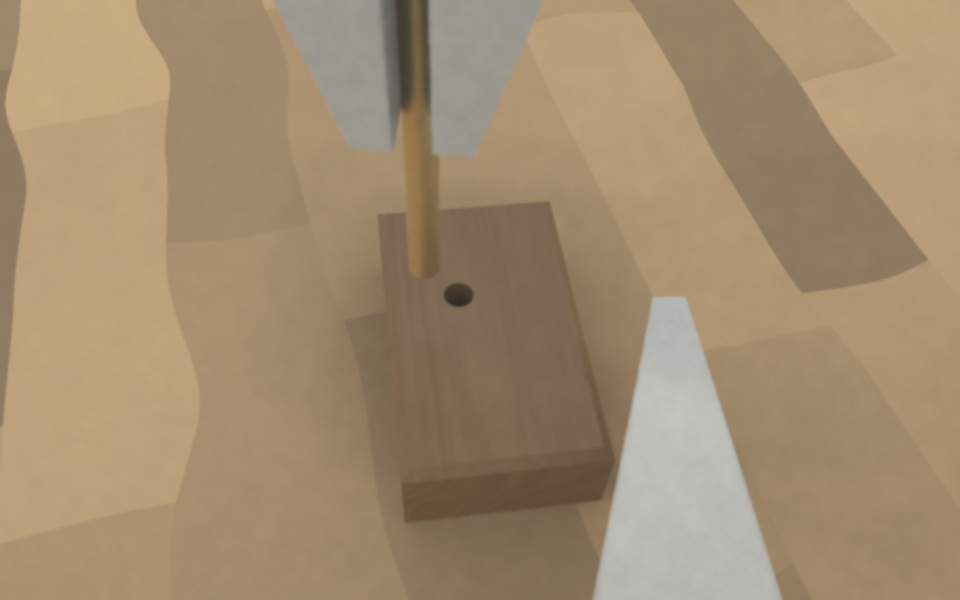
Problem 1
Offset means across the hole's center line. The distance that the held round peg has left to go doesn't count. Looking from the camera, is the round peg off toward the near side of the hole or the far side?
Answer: Near side
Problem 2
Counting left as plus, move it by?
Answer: -4.8 mm
